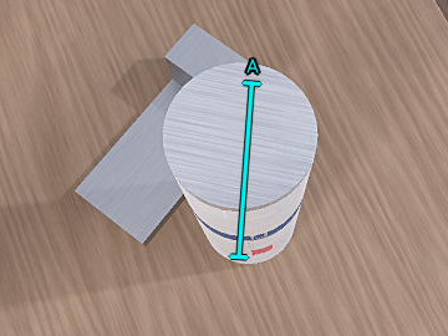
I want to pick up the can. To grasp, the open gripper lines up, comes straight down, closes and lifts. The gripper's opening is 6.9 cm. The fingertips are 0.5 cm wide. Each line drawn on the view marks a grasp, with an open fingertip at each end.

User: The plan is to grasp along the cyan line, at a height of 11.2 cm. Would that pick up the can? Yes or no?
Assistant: Yes
